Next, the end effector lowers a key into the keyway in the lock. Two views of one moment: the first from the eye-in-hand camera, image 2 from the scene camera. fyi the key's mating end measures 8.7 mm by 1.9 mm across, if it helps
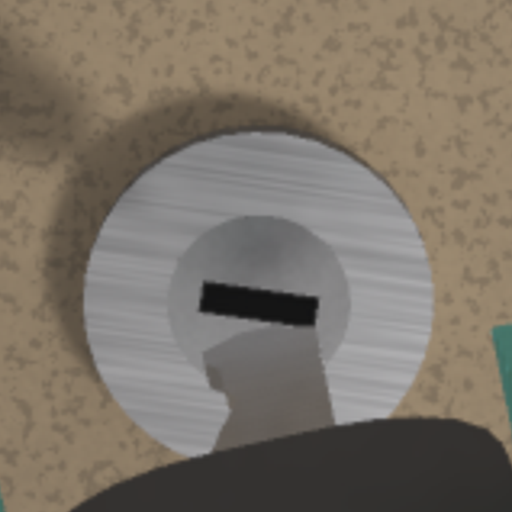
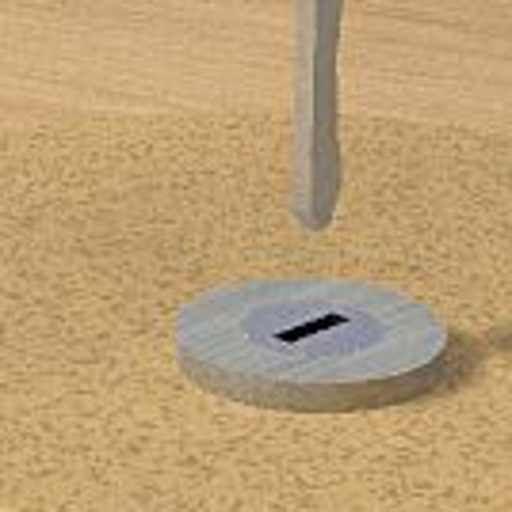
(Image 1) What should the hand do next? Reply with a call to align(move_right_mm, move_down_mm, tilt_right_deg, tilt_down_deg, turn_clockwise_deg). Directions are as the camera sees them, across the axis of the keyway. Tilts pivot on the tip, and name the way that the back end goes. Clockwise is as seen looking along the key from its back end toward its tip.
align(0.0, 0.1, -2, 0, 21)
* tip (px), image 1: (259, 341)
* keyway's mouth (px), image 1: (259, 304)
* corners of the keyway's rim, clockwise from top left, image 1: (202, 280), (319, 297), (314, 329), (198, 312)
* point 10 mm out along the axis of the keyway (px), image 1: (258, 339)
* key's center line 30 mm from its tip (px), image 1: (273, 479)
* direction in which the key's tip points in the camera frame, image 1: [-0.06, -0.18, 0.98]
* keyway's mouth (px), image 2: (311, 328)
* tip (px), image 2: (316, 226)
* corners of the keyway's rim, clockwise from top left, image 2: (270, 336), (332, 312), (351, 320), (289, 344)
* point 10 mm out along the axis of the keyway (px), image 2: (315, 234)
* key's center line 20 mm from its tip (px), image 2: (321, 27)
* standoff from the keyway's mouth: 10.9 mm
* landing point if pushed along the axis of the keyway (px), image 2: (312, 328)
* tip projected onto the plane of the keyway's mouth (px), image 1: (259, 303)

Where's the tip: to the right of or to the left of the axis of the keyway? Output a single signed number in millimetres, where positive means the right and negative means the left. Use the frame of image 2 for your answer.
0.1

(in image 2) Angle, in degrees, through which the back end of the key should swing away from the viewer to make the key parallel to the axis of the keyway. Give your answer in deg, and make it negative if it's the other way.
1.3

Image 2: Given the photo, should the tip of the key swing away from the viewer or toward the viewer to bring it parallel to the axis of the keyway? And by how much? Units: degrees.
toward, 1.3 degrees
